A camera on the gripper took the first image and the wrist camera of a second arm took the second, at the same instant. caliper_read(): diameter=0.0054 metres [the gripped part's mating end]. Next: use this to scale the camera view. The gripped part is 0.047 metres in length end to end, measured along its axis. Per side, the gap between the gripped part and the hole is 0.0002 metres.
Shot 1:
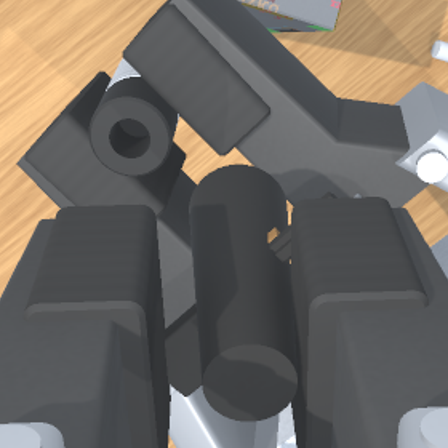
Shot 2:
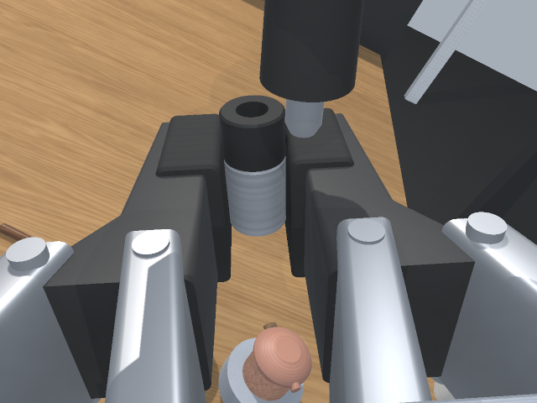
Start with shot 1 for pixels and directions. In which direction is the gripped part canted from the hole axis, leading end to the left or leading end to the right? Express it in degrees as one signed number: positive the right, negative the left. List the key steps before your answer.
Leading end at [236, 185]
30 mm back along its center line: [243, 293]
If it were straight, that would be at [225, 294]
The difference has a component of 17.3 px to the right
At about 8.88 px/mm, that's 17.3 / 8.88 = 1.9 mm
Its tail end leans asin(1.9 / 30) = 4° that way, so its leading end points to the left
Final answer: -4

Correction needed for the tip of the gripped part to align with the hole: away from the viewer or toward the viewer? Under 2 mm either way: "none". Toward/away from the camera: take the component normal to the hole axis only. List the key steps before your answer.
Shot 1: leading end at [236, 185], hole at [129, 138]
Shot 2: leading end at [302, 130], hole at [252, 109]
Let g be the gap along the axis, d the offset away from shot 1's camera, and s the offset to the right in shot 1
s ≈ 15.9 mm
In shot 1 it looks 0.2 mm out along the axis: 0.39 g + 0.91 d - 0.15 s = 0.2
In shot 2 it looks -3.5 mm out along the axis: 0.88 g - 0.24 d - 0.4 s = -3.5
Solving: g = 3.6 mm, d = 1.3 mm
Final answer: none

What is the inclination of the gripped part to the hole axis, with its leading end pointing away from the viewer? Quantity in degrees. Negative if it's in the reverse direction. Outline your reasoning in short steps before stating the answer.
If it were straight, the gripped part would be seen about 24° from end-on
It's seen about 23° from end-on
Its tail end leans 24 - 23 = 1° toward the viewer, so its leading end points away from the viewer
Final answer: +1

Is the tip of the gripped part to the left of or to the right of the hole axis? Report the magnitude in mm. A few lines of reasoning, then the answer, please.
Leading end at [236, 185], hole at [129, 138]
Gap along the axis ≈ 3.6 mm
Pushed straight in, it lands at [237, 174]
Its miss has a component of 113.2 px to the right
Scale that way ≈ 7.1 px/mm
Offset = 113.2 / 7.1 = 15.9 mm
Final answer: 15.9 mm right
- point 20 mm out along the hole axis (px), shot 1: [106, 198]
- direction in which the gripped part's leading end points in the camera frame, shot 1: [-0.04, -0.55, 0.83]
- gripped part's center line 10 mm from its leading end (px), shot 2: [308, 67]
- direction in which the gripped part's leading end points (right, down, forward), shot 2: [-0.03, 0.75, 0.66]
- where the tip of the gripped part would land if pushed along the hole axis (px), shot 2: [302, 151]
